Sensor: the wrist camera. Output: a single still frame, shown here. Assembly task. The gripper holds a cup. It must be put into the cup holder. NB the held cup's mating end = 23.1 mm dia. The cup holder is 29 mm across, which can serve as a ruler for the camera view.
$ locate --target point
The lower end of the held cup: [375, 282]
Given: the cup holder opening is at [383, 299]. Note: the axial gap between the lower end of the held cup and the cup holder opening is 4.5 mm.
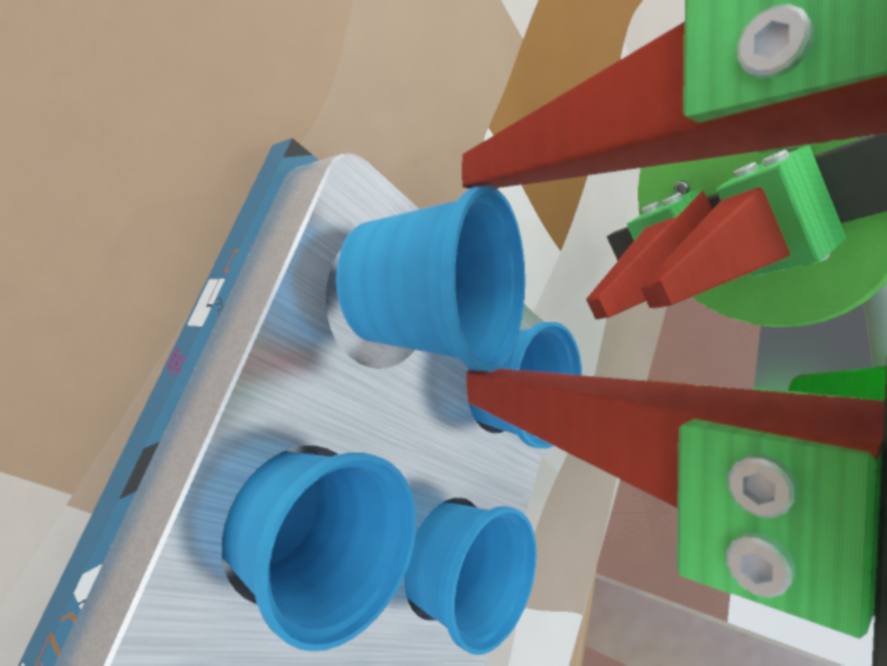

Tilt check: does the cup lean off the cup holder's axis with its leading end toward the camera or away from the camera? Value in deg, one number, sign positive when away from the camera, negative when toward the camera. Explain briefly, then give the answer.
If it were straight, the cup would be seen about 40° from end-on
It's seen about 54° from end-on
Its rear end leans 54 - 40 = 14° away from the camera, so its leading end points toward the camera
=> -14
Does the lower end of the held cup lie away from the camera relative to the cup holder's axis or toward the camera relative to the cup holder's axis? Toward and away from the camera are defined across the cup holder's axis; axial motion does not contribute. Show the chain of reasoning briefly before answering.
Leading end at [375, 282], cup holder at [383, 299]
Gap along the axis ≈ 4.5 mm
Pushed straight in, it lands at [360, 282]
Its miss has a component of 23.1 px toward the camera
Scale that way ≈ 3.8 px/mm
Offset = 23.1 / 3.8 = 6.1 mm
=> toward
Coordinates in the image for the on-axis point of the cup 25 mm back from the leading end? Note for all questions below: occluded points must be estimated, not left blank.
[494, 280]
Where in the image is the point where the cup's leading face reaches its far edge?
[406, 282]
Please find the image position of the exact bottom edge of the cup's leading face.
[376, 341]
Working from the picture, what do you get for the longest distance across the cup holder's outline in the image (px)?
140 px
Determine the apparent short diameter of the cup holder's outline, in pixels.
105 px
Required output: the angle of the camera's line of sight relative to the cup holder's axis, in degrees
41°
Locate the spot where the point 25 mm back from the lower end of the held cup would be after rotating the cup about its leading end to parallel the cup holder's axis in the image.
[475, 279]
